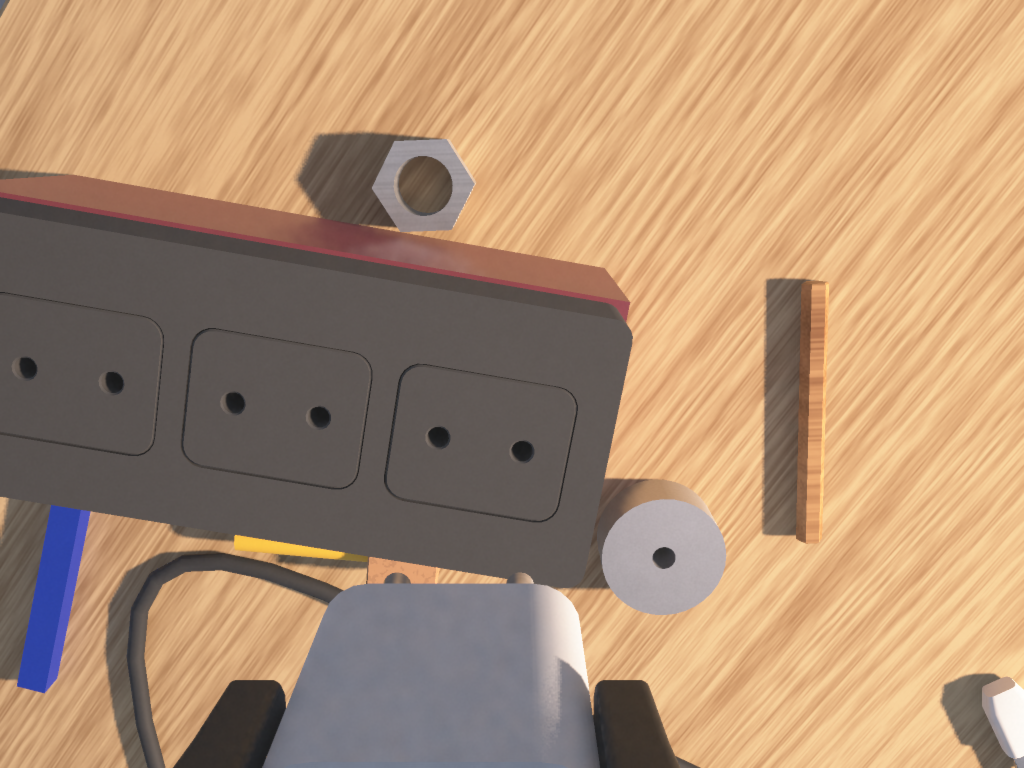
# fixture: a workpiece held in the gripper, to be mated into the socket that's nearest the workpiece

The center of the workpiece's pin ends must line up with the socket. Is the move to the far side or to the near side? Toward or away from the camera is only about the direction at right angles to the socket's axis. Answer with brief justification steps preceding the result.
Tip at (458, 584), socket at (479, 444)
Gap along the axis ≈ 69.4 mm
Pushed straight in, it lands at (474, 450)
Its miss has a component of 6.8 px to the far side
Scale that way ≈ 4.29 px/mm
Offset = 6.8 / 4.29 = 1.6 mm
So: Near side
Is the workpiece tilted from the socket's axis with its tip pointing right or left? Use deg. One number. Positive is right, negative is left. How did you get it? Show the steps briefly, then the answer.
Tip at (458, 584)
30 mm back along its center line: (446, 685)
If it were straight, that would be at (446, 685)
The difference has a component of 0.0 px right
At about 7.92 px/mm, that's 0.0 / 7.92 = 0.0 mm
Its back end leans asin(0.0 / 30) = 0° that way
So: 0
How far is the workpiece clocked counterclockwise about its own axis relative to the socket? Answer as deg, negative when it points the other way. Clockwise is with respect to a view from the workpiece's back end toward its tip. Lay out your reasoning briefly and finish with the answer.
Across its tip, its midline runs from (384, 584) to (533, 584)
Matched to the socket, that would run from (385, 572) to (532, 595)
So it's rolled about 10° counterclockwise
So: 10
